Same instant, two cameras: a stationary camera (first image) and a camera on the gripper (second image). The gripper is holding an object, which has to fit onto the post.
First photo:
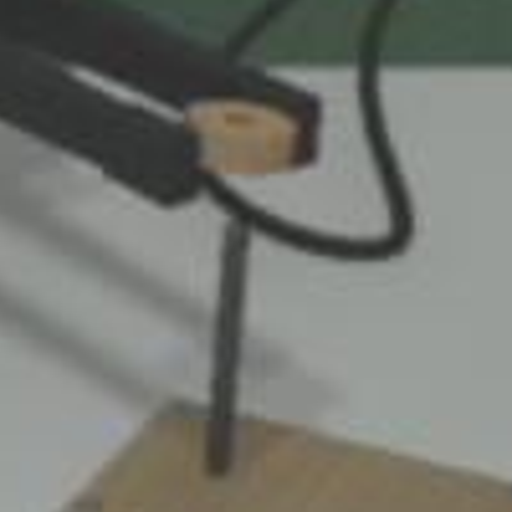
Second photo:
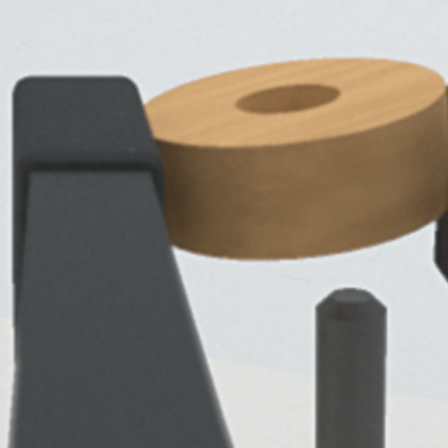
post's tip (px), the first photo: (237, 224)
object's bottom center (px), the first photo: (234, 157)
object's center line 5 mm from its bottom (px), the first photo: (238, 135)
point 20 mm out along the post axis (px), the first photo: (244, 138)
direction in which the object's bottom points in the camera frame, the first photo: [-0.09, 0.92, 0.38]
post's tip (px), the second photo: (351, 295)
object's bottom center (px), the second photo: (300, 207)
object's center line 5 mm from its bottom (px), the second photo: (293, 146)
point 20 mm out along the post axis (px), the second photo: (353, 64)
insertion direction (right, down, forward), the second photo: [0.04, 0.96, 0.26]
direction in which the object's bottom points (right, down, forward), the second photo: [0.16, 0.95, 0.26]
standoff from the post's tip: 11 mm
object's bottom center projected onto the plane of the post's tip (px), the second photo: (300, 339)
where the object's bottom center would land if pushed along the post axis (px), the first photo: (230, 203)
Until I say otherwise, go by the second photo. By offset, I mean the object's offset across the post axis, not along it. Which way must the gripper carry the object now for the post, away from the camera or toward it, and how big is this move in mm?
Away from the camera, 10 mm.
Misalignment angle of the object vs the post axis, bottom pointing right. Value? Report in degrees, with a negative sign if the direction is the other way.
+6
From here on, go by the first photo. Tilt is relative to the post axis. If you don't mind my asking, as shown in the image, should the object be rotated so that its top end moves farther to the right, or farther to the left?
Its top end should move 5° farther to the left.
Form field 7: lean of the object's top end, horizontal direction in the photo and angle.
Right, 5°
